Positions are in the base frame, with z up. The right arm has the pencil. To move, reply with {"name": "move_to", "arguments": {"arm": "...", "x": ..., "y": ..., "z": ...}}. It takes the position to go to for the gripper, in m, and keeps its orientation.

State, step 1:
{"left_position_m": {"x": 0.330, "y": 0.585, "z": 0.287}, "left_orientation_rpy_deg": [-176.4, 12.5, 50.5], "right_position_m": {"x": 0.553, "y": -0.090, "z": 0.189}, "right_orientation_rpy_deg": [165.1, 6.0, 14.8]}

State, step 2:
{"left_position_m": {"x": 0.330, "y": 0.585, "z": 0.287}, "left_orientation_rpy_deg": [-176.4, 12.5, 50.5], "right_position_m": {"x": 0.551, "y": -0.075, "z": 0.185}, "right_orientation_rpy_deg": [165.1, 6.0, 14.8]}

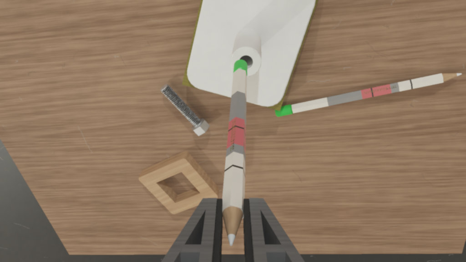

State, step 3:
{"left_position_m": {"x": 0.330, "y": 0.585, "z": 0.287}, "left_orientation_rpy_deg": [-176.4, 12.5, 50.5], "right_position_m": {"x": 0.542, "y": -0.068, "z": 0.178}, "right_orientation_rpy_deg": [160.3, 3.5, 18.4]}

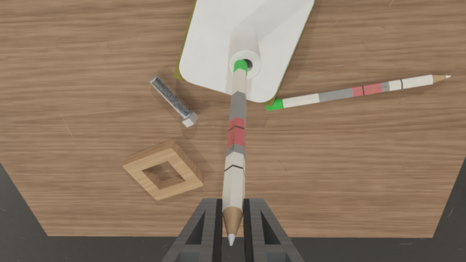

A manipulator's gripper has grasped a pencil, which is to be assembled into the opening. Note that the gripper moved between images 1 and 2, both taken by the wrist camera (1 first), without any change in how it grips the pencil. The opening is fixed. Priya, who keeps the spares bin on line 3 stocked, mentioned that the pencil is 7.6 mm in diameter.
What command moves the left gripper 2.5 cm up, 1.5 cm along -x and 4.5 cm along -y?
{"name": "move_to", "arguments": {"arm": "left", "x": 0.315, "y": 0.540, "z": 0.312}}
